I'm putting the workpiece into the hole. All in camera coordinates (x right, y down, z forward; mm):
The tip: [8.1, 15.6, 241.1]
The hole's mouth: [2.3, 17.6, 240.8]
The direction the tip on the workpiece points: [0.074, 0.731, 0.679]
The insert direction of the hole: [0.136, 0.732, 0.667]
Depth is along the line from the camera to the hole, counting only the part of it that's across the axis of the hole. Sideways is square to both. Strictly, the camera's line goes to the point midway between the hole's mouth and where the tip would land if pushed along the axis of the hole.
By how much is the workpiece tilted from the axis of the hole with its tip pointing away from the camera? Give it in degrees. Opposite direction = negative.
0.9

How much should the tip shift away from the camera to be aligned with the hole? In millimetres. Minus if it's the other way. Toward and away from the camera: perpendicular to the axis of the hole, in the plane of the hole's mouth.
-1

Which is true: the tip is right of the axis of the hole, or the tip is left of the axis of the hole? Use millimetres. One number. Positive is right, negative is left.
6

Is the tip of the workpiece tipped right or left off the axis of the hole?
Left
